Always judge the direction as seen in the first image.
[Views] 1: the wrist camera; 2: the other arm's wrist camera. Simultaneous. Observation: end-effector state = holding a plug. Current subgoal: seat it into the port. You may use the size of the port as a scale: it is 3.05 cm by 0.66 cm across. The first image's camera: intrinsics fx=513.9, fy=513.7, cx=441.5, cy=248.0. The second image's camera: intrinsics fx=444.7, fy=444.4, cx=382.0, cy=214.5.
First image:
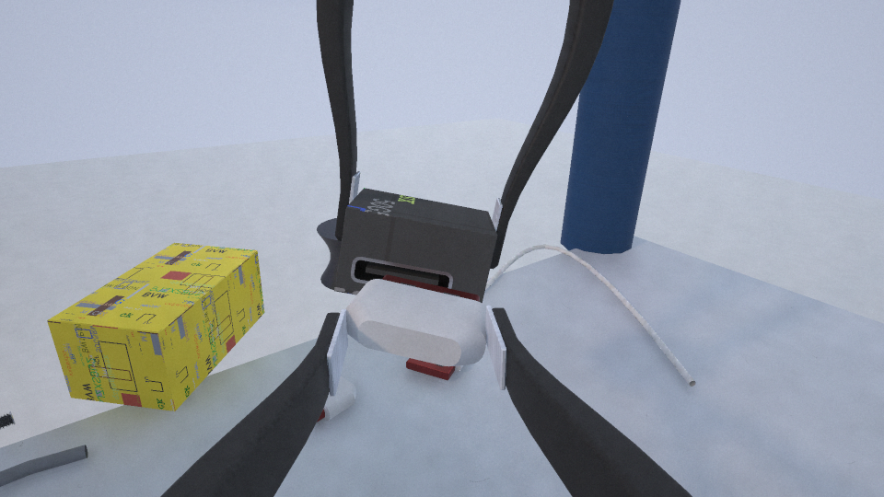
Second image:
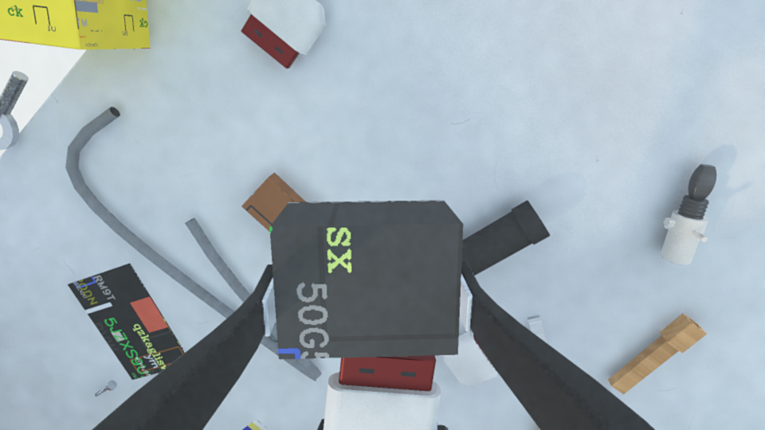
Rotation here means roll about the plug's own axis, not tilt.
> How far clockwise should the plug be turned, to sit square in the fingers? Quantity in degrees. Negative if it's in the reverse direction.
-11
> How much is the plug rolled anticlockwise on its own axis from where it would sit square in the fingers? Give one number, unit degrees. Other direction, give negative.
-11
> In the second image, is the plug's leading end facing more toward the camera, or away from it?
toward
